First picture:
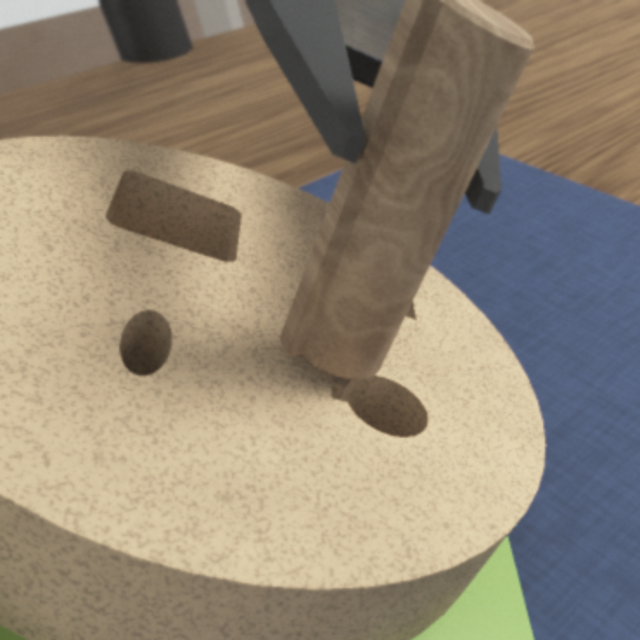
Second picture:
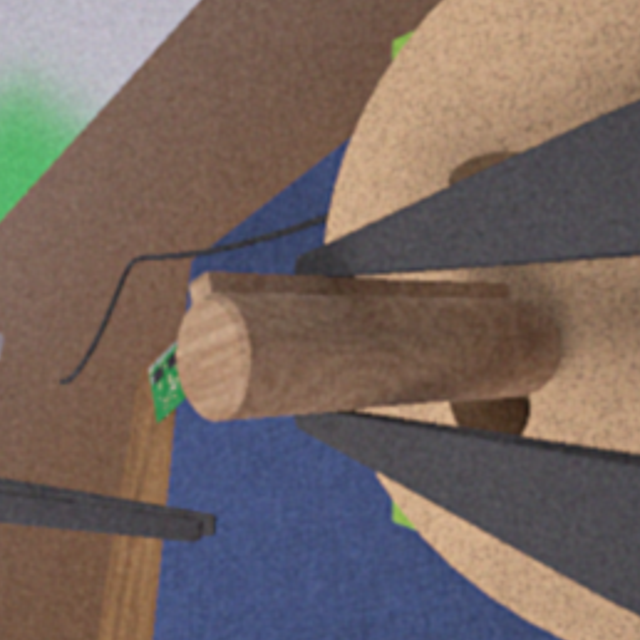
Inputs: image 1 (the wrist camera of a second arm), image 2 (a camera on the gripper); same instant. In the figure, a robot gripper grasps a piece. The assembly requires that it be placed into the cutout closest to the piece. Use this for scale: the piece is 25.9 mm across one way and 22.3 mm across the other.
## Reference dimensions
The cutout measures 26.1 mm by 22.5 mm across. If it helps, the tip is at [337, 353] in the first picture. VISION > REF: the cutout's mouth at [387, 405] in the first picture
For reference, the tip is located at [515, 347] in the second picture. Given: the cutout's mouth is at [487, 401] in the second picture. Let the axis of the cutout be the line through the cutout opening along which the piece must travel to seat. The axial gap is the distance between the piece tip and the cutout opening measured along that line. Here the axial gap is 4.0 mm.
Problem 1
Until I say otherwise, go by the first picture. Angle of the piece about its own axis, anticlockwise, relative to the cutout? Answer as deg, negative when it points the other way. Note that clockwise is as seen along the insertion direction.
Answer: 18
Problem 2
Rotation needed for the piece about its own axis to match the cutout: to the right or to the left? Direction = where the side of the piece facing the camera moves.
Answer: left
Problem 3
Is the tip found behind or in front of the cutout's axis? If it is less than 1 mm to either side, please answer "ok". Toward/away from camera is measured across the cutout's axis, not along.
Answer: behind
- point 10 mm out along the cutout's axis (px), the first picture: [404, 376]
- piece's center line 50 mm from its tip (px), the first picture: [414, 176]
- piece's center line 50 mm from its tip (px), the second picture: [356, 352]
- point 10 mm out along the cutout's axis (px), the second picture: [459, 405]
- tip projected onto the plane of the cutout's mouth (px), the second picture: [526, 346]
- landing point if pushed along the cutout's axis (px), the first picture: [332, 365]
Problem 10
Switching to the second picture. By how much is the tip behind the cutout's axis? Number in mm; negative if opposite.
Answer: -12.7
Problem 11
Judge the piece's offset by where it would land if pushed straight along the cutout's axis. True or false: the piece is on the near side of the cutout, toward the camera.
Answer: True
